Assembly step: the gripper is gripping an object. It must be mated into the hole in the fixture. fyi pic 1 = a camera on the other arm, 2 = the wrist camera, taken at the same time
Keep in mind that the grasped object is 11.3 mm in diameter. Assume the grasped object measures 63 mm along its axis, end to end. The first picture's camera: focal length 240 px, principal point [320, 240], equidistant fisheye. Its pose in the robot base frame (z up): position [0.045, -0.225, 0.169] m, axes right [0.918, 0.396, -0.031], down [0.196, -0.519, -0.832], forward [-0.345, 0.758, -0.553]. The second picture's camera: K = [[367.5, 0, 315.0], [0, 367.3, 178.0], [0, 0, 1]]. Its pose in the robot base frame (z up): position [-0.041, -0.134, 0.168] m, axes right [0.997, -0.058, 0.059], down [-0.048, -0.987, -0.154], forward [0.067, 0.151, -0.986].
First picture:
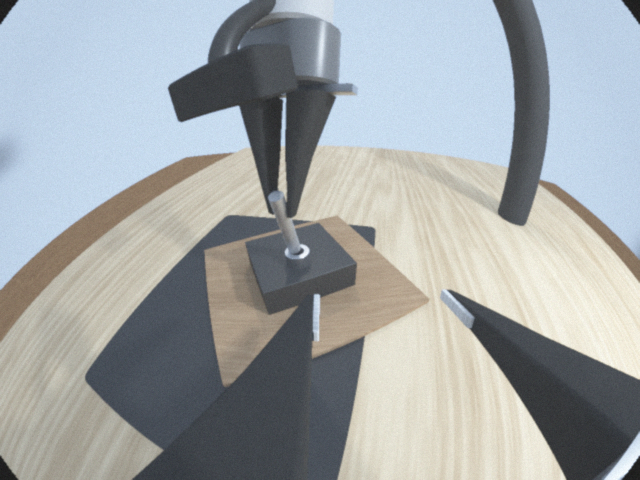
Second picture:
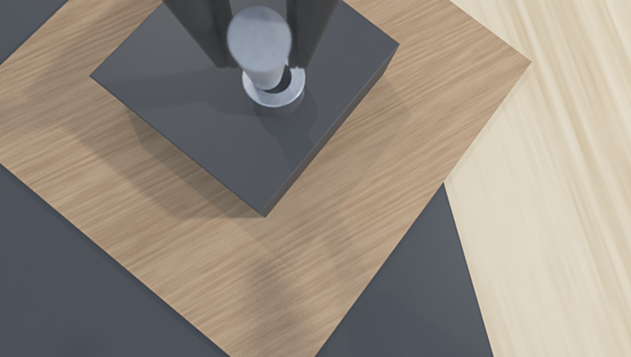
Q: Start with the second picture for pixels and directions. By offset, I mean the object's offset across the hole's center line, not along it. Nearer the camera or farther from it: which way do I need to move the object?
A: Nearer the camera.
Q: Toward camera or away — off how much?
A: 0.7 mm away from the camera.
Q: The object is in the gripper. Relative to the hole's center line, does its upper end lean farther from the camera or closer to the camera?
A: Closer
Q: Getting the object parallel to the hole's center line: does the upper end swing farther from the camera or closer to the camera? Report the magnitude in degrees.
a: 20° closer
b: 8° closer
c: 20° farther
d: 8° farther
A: c
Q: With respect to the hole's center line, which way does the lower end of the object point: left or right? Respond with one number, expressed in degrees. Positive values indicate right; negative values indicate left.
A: 0
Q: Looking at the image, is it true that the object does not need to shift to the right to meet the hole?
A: No
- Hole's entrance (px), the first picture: [297, 251]
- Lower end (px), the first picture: [294, 248]
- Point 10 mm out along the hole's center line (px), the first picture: [296, 241]
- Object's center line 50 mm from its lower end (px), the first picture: [280, 209]
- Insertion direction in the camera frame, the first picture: [0.03, 0.83, 0.55]
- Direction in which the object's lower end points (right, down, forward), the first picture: [0.12, 0.60, 0.79]
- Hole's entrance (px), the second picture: [273, 76]
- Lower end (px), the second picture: [265, 73]
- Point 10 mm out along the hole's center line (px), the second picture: [271, 63]
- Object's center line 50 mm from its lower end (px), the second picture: [261, 50]
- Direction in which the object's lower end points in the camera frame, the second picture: [-0.12, -0.18, 0.98]
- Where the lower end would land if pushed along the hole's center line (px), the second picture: [265, 75]
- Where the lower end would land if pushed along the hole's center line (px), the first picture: [294, 250]
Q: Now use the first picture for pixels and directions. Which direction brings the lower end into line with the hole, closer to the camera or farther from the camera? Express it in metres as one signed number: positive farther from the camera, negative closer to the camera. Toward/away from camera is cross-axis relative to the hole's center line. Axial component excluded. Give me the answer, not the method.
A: -0.0018
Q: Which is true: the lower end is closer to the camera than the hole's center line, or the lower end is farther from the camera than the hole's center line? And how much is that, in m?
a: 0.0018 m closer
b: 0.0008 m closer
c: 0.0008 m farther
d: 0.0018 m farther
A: d
